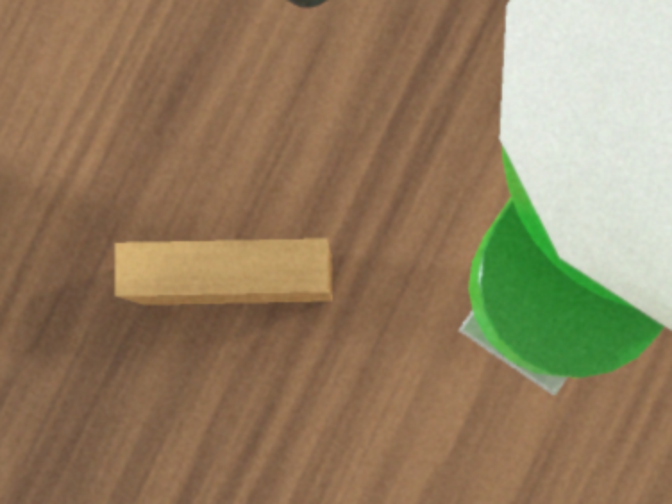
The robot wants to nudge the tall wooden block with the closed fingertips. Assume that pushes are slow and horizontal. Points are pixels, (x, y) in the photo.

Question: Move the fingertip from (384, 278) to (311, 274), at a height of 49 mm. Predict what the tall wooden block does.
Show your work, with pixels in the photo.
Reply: In the photo, it goes mostly left.
The center of mass is at (230, 273). Projected to the push's height, it's at (226, 271).
The push's line passes through the center of mass.
Pushing left, through the center of mass, slides it with almost no turn.
Answer: It slides along with almost no turn.
